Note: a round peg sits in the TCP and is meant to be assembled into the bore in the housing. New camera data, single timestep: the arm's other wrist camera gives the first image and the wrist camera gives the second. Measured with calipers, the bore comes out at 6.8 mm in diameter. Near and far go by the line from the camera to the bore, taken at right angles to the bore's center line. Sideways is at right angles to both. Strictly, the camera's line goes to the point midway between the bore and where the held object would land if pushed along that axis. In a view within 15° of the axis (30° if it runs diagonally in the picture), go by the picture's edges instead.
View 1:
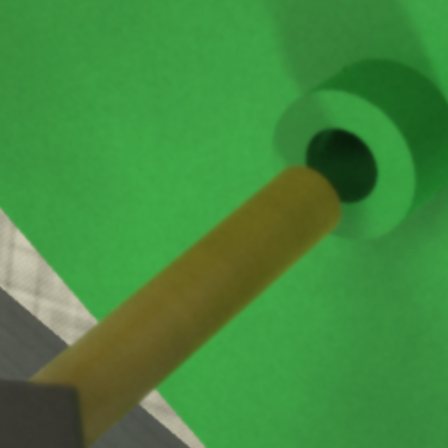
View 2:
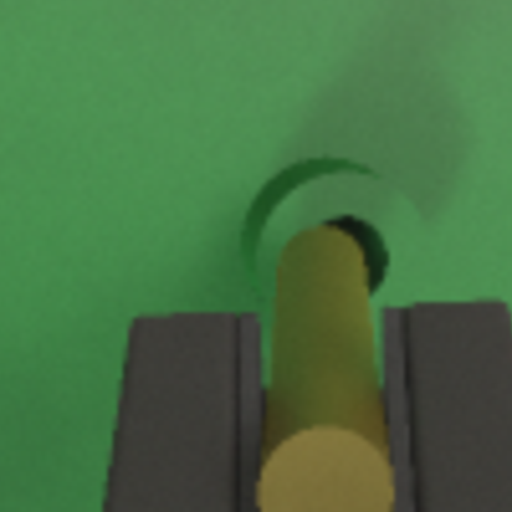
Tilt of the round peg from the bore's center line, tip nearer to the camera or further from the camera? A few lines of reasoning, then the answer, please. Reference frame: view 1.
If it were straight, the round peg would be seen about 37° from end-on
It's seen about 46° from end-on
Its back end leans 46 - 37 = 9° further from the camera, so its tip points nearer to the camera
=> Nearer
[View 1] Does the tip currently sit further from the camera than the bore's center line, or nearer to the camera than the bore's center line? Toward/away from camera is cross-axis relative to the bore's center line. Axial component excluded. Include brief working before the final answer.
View 1: tip at (307, 199), bore at (341, 165)
View 2: tip at (321, 269), bore at (344, 260)
Let g be the gap along the axis, d the offset away from view 1's camera, and s the offset downward in view 1
s ≈ 0.7 mm
In view 1 it looks 4.0 mm out along the axis: 0.59 g + 0.81 d = 4.0
In view 2 it looks -0.8 mm out along the axis: 0.24 g - 0.86 d + 0.45 s = -0.8
Solving: g = 3.6 mm, d = 2.3 mm
=> Further
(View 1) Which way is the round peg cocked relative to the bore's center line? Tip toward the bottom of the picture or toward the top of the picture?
Up
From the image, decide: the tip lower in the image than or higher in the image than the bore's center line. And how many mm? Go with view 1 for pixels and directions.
Lower, 0.7 mm
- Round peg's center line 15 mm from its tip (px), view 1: (202, 289)
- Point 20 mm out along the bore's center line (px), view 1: (215, 256)
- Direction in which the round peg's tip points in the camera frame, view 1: [0.67, -0.43, 0.61]
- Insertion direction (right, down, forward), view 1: [0.63, -0.31, 0.71]
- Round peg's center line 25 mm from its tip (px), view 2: (322, 345)
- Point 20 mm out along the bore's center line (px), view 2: (397, 311)
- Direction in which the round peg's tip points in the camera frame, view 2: [-0.02, -0.02, 1.00]
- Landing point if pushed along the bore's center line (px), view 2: (313, 261)
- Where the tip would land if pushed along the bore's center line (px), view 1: (328, 184)
